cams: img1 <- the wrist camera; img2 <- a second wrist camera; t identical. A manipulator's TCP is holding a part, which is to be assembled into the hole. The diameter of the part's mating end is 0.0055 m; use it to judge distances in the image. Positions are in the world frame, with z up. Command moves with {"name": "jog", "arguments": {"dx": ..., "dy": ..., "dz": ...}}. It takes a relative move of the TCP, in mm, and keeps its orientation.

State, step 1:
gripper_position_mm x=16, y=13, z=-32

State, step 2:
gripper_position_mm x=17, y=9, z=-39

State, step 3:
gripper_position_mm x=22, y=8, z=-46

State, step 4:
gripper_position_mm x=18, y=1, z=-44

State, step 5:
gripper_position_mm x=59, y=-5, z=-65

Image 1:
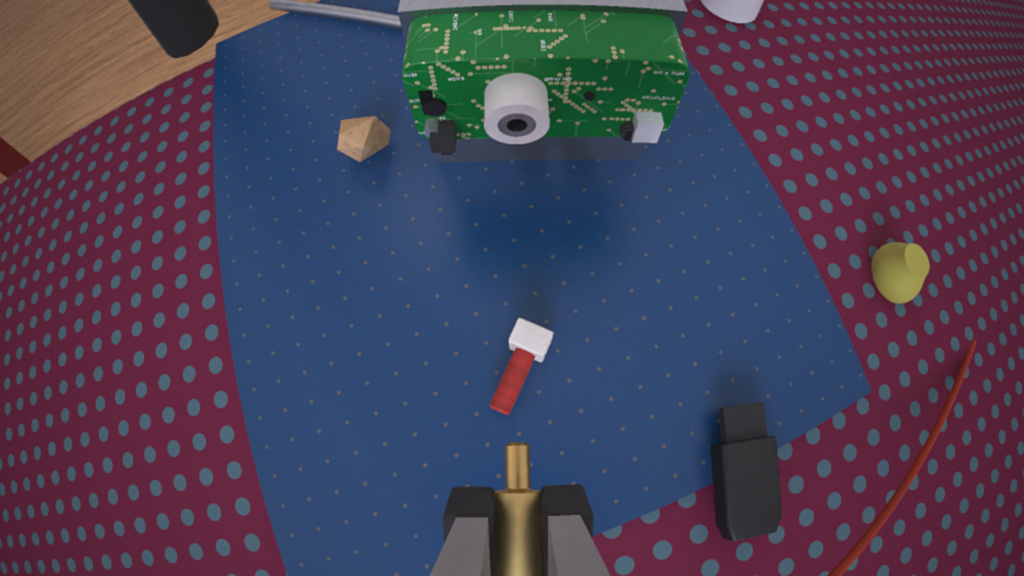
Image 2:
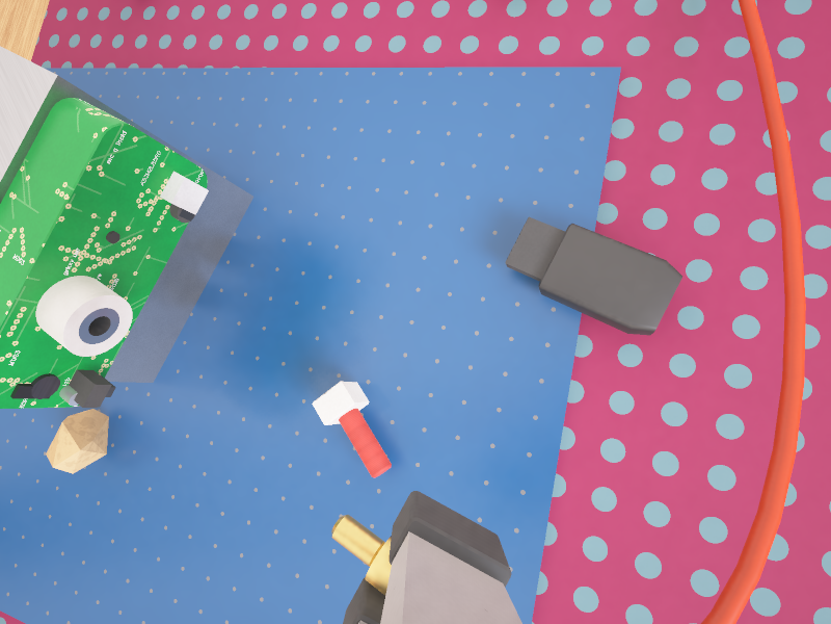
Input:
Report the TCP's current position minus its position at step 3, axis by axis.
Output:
x=37, y=-13, z=-19

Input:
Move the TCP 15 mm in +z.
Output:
{"name": "jog", "arguments": {"dx": 0, "dy": 0, "dz": 15}}
